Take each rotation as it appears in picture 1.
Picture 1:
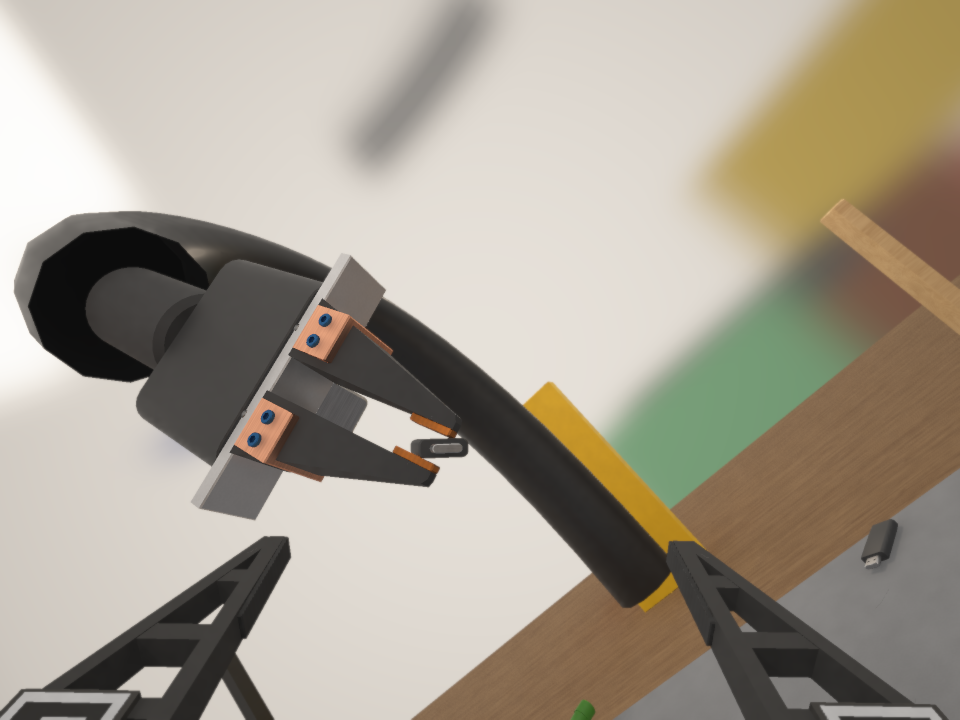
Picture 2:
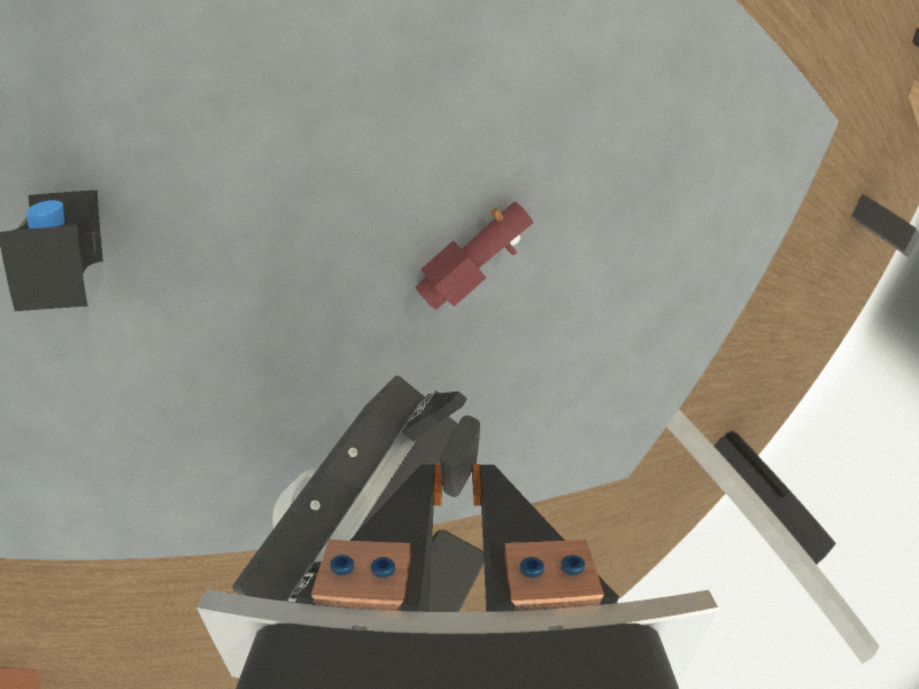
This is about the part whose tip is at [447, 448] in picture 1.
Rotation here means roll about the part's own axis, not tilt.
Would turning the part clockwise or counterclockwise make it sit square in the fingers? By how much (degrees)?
28.0° clockwise
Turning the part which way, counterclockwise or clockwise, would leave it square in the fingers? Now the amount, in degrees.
28.0° clockwise
